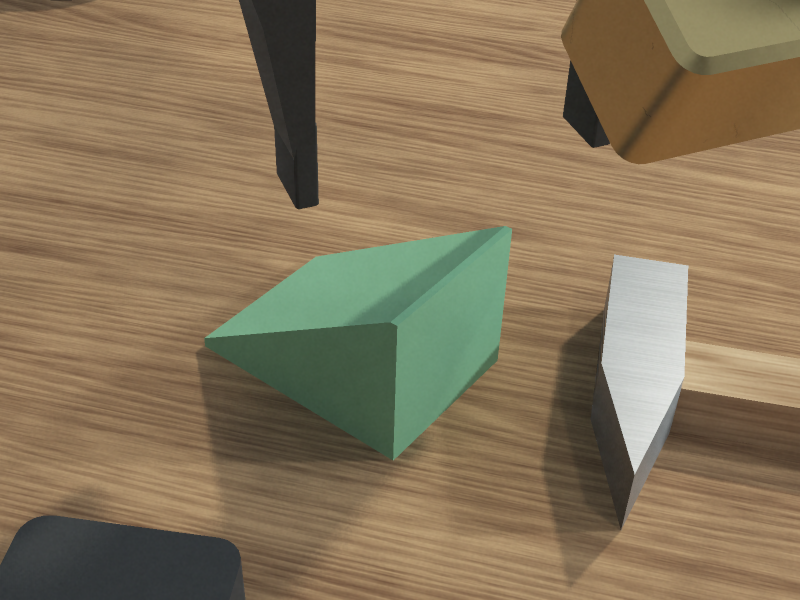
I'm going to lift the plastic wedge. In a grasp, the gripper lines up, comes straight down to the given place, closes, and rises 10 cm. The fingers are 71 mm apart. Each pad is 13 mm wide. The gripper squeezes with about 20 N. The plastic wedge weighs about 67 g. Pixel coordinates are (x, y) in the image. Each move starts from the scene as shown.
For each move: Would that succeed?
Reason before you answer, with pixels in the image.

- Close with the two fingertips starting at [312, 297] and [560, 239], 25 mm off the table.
Way in: a finger hits the plastic wedge at [319, 314].
Answer: No

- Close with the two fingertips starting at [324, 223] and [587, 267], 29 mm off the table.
Way in: clear.
The fingers overlap it by 12 mm from their tips.
They meet a corner or a slope.
That's too steep for friction to hold.
Answer: No
